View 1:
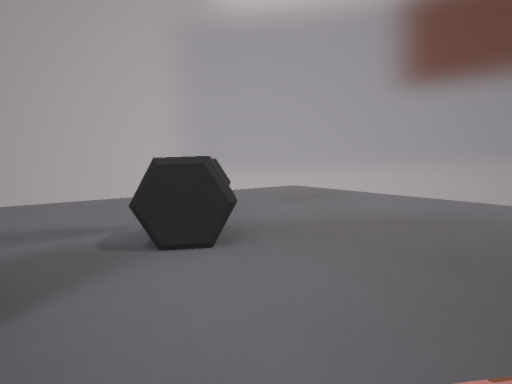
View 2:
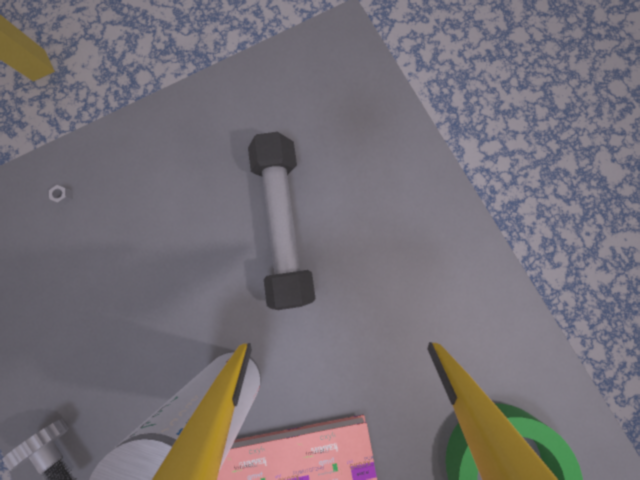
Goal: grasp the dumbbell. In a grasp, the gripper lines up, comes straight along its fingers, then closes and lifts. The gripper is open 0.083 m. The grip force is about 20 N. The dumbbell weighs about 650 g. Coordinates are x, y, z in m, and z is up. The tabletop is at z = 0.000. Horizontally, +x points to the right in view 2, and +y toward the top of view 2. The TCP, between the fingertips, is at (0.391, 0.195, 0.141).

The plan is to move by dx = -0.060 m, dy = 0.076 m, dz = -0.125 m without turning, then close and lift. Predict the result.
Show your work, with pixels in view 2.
Open fingertips: (225, 227) and (310, 227)
Their height above the table: 0.016 m
Way in: clear.
The fingers overlap it by 0.021 m from their tips.
Width at the pads: 0.023 m
Once gripped, the pads press on it head-on.
Weight: about 650 g
Center of mass: (280, 220)
The pads can hold that.
Answer: It's held firmly, and lifts cleanly.
